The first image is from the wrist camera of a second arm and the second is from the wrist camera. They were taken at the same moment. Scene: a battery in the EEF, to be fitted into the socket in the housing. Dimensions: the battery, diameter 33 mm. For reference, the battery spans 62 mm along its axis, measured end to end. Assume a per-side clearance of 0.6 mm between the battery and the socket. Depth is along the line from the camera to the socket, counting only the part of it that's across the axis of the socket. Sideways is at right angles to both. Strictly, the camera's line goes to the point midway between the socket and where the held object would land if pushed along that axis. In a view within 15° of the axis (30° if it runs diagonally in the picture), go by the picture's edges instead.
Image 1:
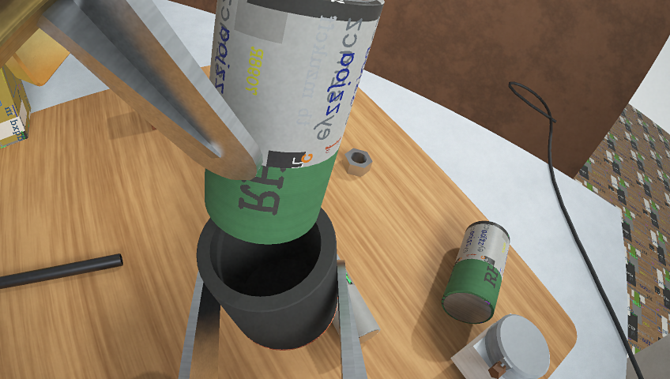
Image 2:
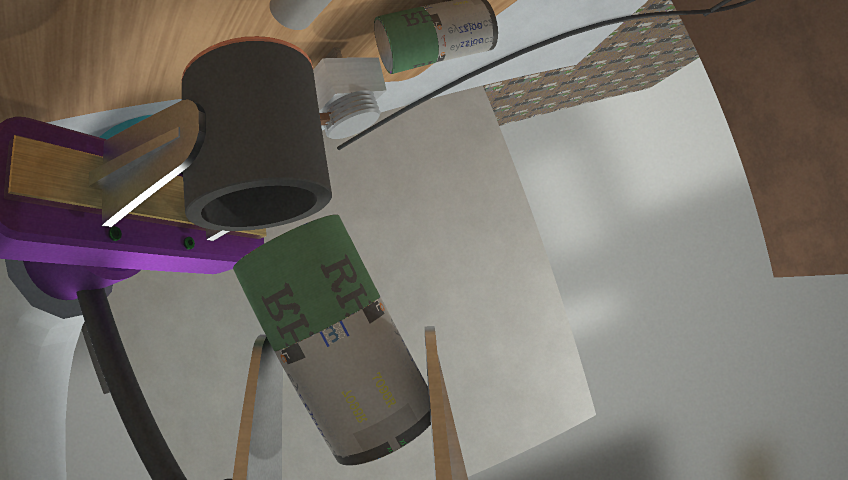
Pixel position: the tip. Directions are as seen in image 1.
[262, 200]

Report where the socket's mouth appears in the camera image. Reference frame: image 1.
[264, 243]

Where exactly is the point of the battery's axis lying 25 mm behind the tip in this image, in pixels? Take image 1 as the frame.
[274, 126]

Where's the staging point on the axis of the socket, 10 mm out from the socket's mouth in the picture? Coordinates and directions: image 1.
[258, 225]

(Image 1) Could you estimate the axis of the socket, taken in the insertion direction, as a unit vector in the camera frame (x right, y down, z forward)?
[0.03, 0.60, 0.80]

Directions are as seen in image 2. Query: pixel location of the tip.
[285, 241]

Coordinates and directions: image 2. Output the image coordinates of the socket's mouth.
[259, 208]

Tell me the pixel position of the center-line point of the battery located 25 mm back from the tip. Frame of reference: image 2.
[326, 322]

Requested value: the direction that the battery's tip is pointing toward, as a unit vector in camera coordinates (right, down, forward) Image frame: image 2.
[-0.46, -0.89, 0.00]

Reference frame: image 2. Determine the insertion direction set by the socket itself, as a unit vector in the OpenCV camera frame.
[-0.20, -0.96, 0.18]

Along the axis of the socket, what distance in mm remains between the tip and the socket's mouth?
11.9 mm

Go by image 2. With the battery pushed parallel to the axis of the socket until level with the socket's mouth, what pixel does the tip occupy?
[280, 201]

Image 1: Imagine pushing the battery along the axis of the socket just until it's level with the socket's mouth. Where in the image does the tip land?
[268, 223]

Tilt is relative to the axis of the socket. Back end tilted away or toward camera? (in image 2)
away

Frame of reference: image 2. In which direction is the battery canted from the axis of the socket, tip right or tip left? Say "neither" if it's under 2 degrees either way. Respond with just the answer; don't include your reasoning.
Left

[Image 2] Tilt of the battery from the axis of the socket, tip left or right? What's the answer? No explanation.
Left

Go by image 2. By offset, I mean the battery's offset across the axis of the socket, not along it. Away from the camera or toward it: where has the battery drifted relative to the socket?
Toward it

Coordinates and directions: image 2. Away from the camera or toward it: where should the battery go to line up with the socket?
Away from it
